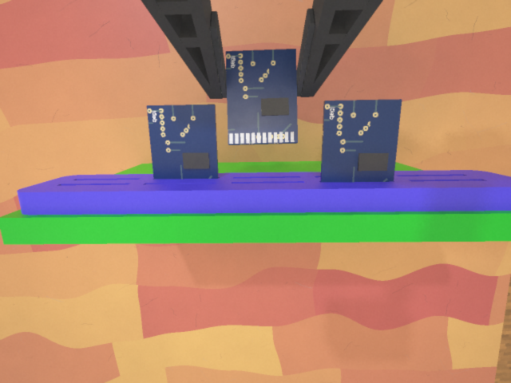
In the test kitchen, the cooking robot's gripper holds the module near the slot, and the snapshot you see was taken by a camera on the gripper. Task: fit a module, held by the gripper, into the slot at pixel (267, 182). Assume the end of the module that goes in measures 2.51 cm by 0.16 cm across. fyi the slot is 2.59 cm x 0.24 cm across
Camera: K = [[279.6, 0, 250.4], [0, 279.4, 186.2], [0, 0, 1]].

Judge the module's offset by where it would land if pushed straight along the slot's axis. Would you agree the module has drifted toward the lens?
No
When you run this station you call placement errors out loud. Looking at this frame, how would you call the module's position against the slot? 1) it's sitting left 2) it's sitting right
1
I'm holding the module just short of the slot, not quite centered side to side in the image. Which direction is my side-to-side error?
Leftward.
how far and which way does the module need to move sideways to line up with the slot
2 mm right
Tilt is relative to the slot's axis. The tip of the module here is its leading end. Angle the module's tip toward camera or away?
away
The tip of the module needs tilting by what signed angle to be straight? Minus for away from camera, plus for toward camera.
-12°
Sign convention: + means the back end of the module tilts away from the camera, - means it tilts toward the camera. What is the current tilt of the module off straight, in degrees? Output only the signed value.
+12
